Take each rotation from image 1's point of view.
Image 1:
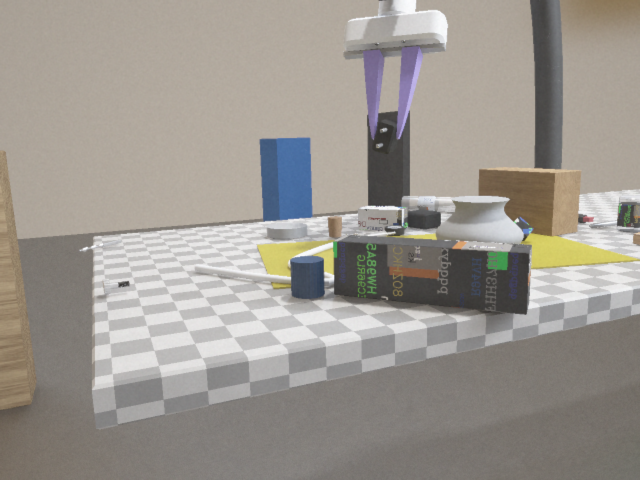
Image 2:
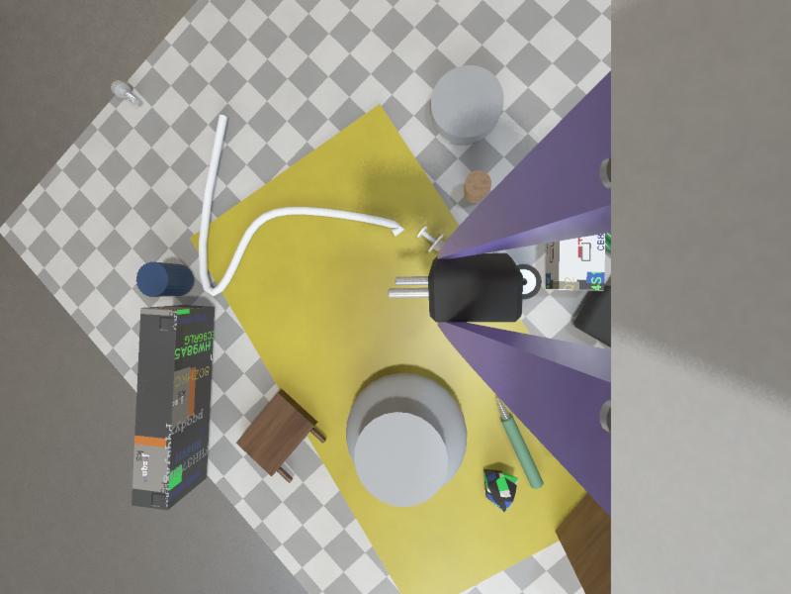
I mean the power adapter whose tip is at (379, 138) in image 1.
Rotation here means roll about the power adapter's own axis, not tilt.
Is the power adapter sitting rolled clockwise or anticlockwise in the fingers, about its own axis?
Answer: clockwise
